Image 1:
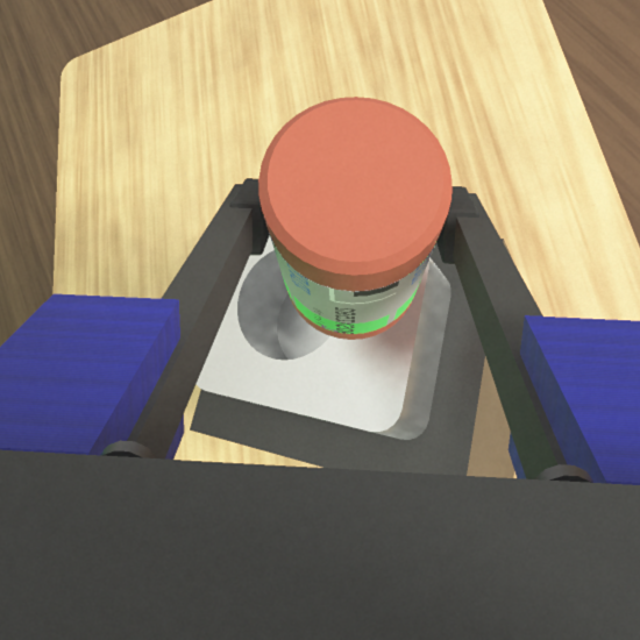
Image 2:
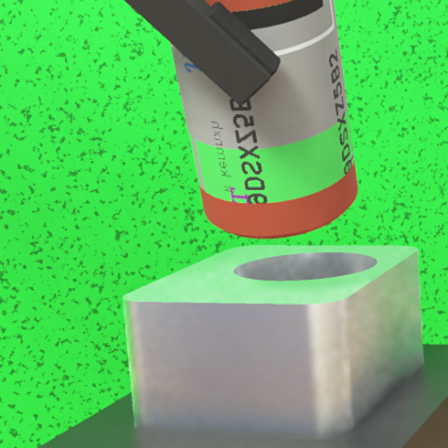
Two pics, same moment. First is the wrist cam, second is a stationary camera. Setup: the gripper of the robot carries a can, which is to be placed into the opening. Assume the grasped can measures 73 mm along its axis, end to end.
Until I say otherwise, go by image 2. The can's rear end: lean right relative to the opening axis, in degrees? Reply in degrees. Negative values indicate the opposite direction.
-5
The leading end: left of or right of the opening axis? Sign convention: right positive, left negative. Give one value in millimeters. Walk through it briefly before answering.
Leading end at (282, 204), opening at (305, 265)
Gap along the axis ≈ 21.9 mm
Pushed straight in, it lands at (288, 288)
Its miss has a component of 19.0 px left
Scale that way ≈ 3.78 px/mm
Offset = 19.0 / 3.78 = 5.0 mm
Answer: -5.0
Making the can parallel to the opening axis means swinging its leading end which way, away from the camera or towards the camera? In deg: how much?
20° towards
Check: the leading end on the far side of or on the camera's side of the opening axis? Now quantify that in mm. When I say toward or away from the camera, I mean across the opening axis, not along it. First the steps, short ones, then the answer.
Image 2: leading end at (282, 204), opening at (305, 265)
Image 1: leading end at (351, 275), opening at (289, 300)
Let g be the gap along the axis, d the offset away from image 2's camera, and s the offset to the right in image 2
s ≈ -5.0 mm
In image 2 it looks 15.9 mm out along the axis: 0.98 g + 0.19 d = 15.9
In image 1 it looks -15.7 mm across the axis (down is positive): 0.66 d - 0.75 s = -15.7
Solving: g = 21.9 mm, d = -29.5 mm
Answer: 29.5 mm to the camera's side
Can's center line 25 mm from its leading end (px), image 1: (352, 249)
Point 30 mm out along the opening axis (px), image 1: (248, 276)
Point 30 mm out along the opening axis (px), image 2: (298, 158)
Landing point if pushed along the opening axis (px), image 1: (373, 293)
